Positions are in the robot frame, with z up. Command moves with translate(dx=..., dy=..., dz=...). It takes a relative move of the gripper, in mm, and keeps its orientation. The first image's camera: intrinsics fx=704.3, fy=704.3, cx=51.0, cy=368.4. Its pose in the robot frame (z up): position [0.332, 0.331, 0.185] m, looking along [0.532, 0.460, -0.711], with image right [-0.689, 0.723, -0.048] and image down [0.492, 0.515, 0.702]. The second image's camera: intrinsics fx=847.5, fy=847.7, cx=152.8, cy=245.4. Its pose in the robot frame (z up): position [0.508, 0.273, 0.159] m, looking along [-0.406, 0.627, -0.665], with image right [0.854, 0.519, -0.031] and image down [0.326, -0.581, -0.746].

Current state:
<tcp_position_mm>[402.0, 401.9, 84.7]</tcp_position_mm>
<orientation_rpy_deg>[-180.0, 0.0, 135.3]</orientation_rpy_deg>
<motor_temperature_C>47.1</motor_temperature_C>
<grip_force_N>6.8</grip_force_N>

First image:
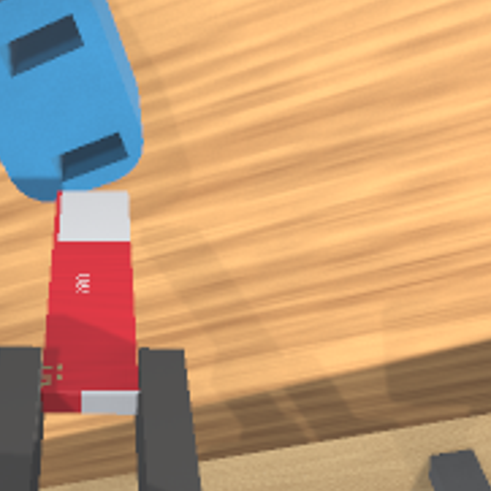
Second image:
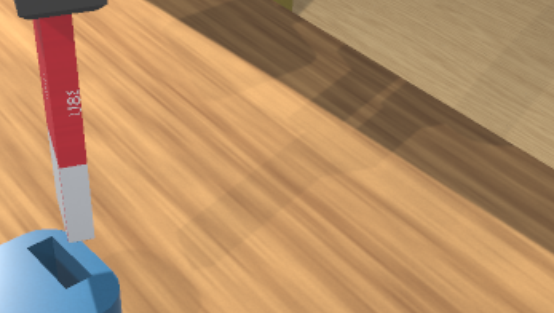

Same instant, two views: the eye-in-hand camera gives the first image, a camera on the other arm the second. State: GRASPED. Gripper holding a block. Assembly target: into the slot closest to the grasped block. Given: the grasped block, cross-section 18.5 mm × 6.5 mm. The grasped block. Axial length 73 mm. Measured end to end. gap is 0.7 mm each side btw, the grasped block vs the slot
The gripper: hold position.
translate(dx=0.0, dy=0.0, dz=0.0)
